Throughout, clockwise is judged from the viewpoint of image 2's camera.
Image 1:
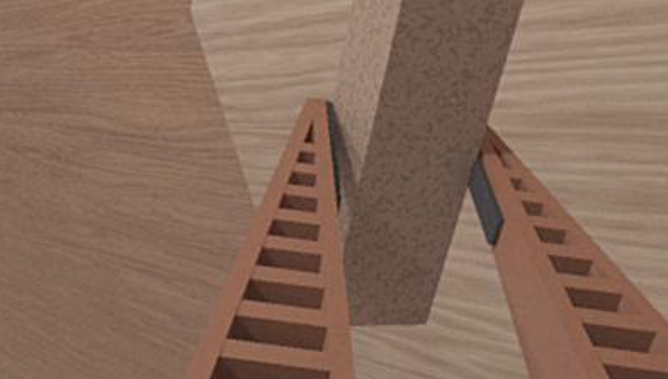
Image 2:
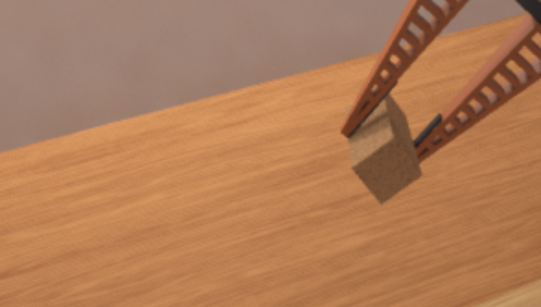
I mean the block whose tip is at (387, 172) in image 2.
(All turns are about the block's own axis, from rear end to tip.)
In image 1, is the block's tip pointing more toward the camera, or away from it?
away
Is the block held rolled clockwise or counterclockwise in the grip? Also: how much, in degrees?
13° clockwise
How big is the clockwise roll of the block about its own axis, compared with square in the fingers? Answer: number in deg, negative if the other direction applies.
13
